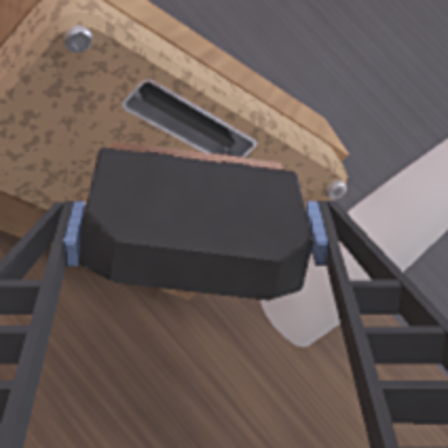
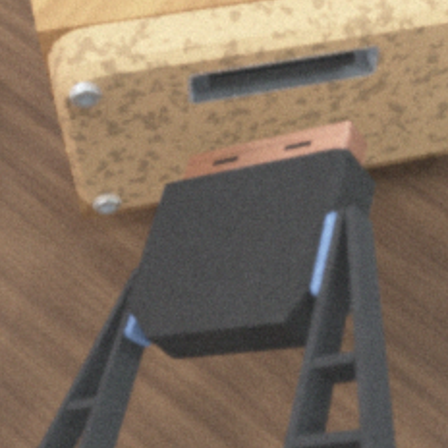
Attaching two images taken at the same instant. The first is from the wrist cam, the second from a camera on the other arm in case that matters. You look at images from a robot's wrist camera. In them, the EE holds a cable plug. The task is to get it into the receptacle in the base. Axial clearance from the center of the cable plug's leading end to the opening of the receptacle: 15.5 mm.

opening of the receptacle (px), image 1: (192, 125)
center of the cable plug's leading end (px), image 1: (195, 166)
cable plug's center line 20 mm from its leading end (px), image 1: (195, 215)
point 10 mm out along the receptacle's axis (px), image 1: (207, 155)
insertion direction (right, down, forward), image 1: [-0.30, -0.66, 0.69]
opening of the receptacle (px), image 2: (284, 75)
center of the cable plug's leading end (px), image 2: (275, 149)
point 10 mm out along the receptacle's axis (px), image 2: (297, 117)
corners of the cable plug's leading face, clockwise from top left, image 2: (187, 155), (350, 119), (369, 144), (209, 177)
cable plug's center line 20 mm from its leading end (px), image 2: (251, 243)
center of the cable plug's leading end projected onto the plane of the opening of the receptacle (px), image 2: (256, 83)
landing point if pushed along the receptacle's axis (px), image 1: (172, 118)
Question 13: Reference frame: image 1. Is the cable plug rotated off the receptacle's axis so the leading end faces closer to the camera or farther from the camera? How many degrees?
23 degrees farther
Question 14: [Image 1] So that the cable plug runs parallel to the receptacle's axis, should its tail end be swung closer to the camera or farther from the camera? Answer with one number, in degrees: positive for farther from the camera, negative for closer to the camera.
23
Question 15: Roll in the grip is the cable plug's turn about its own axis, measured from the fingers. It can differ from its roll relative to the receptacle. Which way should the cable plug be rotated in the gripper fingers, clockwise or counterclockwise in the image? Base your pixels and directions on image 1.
Counterclockwise
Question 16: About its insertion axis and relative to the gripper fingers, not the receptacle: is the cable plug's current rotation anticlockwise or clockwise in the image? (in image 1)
clockwise
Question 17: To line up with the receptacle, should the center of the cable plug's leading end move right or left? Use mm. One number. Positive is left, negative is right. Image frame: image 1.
-3.3
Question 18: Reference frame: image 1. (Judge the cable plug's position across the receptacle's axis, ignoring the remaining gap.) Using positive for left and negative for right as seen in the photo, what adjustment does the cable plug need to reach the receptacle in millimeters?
-3.3 mm
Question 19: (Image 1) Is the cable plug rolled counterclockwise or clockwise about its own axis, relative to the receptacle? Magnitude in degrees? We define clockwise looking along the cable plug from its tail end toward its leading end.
34 degrees counterclockwise
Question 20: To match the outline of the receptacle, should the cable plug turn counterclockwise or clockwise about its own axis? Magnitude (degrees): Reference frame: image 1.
34 degrees clockwise
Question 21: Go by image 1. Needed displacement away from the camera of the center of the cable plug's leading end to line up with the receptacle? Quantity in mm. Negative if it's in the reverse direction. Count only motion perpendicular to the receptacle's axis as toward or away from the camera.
4.4
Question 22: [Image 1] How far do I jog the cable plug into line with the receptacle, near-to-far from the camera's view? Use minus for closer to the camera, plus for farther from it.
+4.4 mm
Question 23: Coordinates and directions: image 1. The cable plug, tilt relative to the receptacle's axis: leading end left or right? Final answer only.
right
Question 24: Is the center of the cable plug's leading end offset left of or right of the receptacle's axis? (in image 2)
left
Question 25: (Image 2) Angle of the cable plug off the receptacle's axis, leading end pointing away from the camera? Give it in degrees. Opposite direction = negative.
7
